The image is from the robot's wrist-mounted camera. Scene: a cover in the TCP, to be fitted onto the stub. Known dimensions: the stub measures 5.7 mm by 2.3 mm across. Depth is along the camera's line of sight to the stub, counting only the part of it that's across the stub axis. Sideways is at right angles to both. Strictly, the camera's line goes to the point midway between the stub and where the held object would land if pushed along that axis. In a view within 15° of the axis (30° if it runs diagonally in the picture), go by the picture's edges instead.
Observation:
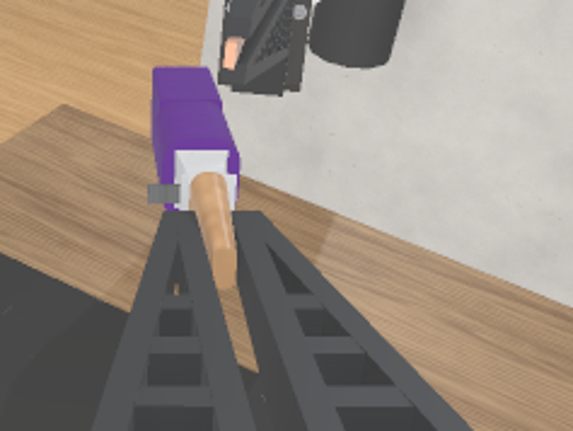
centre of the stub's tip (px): [230, 55]
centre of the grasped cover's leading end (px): [179, 101]
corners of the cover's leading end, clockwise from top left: [152, 66], [209, 66], [205, 136], [150, 136]
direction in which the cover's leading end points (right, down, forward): [0.01, -0.44, 0.90]
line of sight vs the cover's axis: 19 degrees
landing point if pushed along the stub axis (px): [197, 67]
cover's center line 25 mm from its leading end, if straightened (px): [158, 144]

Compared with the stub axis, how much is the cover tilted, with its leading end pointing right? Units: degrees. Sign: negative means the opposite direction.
-13

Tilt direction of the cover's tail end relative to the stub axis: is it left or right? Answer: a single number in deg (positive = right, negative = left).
+13

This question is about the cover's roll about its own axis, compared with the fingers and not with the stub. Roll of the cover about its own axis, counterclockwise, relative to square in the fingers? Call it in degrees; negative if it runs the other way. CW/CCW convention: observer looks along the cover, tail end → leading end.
0

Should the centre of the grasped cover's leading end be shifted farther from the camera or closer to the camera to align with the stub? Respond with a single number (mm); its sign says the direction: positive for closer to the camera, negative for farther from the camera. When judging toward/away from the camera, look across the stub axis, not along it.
+5.3

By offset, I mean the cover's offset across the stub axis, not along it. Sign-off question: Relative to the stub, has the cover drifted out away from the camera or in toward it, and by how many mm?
Out away from the camera, 5.3 mm

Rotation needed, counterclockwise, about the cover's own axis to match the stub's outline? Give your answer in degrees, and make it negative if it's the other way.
-2
